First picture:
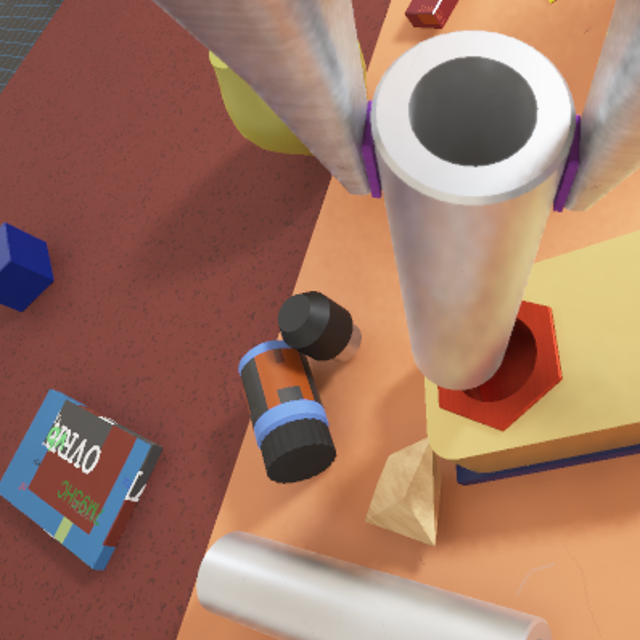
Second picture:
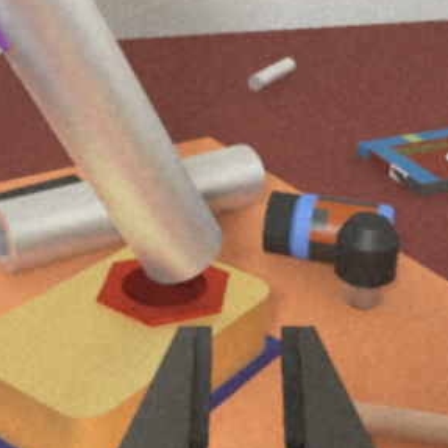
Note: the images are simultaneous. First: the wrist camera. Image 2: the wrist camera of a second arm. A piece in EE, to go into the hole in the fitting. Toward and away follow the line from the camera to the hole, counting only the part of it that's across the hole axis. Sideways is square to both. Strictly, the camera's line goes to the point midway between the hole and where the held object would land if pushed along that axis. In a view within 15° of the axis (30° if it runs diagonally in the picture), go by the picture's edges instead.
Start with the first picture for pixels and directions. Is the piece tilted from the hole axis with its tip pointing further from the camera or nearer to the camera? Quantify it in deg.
26° further
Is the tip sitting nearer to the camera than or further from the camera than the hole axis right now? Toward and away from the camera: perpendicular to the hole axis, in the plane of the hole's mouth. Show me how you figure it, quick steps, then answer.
The first picture: tip at (458, 344), hole at (493, 357)
The second picture: tip at (182, 249), hole at (164, 284)
Let g be the gap along the axis, d the offset away from the first picture's camera, and s the offset downward in the first picture
s ≈ 3.7 mm
In the first picture it looks 11.5 mm out along the axis: 0.53 g + 0.85 d - 0.01 s = 11.5
In the second picture it looks 12.0 mm out along the axis: 0.86 g + 0.02 d + 0.51 s = 12.0
Solving: g = 11.6 mm, d = 6.3 mm
=> Further
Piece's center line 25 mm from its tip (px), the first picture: (459, 320)
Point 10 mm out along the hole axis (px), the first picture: (480, 346)
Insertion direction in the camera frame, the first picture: [0.47, 0.40, 0.79]
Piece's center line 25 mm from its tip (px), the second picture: (153, 201)
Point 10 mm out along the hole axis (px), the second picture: (165, 259)
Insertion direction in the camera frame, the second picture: [-0.04, 0.92, 0.38]
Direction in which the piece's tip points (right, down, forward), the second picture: [0.36, 0.72, 0.60]
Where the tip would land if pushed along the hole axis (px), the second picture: (182, 278)
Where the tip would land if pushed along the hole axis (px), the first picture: (473, 355)
